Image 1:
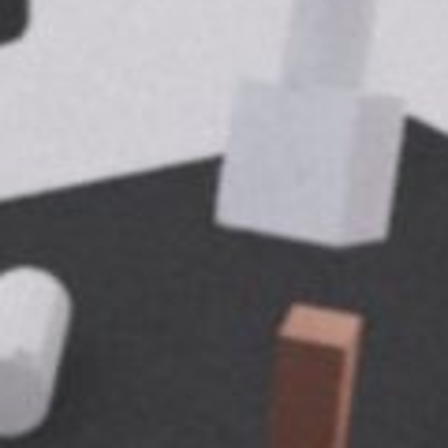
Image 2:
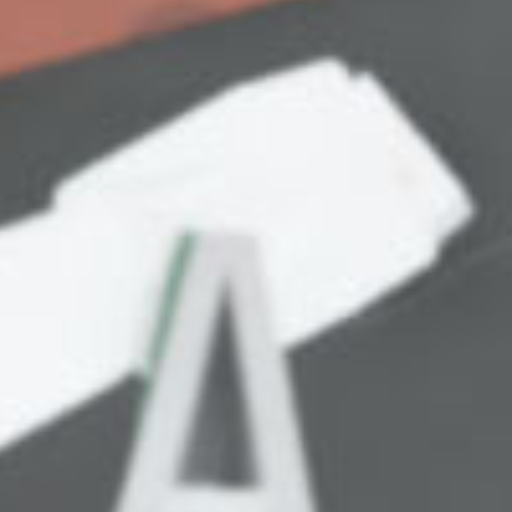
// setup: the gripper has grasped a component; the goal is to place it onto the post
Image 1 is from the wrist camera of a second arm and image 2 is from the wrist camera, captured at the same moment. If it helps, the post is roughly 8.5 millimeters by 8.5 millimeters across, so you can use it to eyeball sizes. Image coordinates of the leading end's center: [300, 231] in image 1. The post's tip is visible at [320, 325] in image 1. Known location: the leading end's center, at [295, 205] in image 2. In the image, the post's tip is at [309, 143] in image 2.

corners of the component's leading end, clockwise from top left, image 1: [211, 222], [267, 216], [387, 239], [337, 247]
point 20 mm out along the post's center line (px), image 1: [337, 178]
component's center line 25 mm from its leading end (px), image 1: [331, 30]
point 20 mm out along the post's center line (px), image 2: [282, 119]
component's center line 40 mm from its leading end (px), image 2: [71, 310]
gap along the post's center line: 10.7 mm
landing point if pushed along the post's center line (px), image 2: [309, 213]
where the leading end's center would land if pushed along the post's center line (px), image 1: [292, 307]
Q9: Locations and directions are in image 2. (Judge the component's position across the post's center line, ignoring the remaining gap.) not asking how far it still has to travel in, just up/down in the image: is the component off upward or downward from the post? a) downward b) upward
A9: a
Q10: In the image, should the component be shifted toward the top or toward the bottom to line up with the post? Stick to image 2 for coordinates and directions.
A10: Toward the top
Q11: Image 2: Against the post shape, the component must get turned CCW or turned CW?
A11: CCW
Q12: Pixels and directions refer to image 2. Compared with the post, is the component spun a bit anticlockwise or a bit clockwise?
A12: clockwise
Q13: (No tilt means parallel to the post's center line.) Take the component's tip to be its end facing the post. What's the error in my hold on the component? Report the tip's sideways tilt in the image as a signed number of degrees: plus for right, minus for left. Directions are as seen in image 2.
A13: 13°
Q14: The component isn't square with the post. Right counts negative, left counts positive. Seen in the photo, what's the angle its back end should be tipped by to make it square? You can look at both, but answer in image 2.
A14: -13°
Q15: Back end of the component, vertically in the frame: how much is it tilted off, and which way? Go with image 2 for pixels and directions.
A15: 12°, down
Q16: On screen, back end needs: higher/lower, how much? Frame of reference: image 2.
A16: Higher, 12°
